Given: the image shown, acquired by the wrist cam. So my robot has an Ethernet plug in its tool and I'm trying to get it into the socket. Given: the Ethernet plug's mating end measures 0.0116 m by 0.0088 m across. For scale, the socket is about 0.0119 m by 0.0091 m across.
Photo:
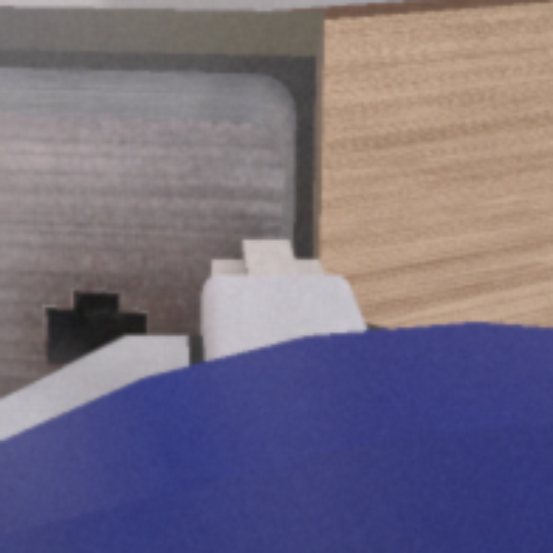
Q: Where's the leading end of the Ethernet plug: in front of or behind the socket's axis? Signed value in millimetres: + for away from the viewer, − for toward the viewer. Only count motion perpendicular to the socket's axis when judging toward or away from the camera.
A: -15

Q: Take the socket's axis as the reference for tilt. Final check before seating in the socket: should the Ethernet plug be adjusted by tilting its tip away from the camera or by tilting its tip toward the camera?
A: It should be adjusted by tilting its tip 5° toward the camera.

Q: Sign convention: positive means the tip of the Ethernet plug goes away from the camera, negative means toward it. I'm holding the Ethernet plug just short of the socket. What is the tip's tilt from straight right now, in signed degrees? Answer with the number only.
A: 5

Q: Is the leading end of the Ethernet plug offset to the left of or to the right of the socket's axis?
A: Right

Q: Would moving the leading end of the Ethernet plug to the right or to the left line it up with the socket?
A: Left

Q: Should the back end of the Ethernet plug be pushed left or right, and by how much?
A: Left, 7°

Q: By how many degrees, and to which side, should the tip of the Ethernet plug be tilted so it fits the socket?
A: 7° to the right

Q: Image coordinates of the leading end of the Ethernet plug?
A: [265, 287]

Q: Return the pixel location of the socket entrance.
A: [96, 338]

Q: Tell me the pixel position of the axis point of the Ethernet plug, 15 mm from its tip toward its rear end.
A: [275, 338]

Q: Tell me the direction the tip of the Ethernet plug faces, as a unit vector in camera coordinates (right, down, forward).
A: [0.00, -0.15, 0.99]

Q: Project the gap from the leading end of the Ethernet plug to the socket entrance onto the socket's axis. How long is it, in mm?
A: 4 mm

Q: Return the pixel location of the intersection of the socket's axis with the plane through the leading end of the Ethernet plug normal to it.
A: [88, 353]

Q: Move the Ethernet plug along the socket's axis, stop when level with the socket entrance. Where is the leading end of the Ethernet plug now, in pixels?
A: [268, 273]
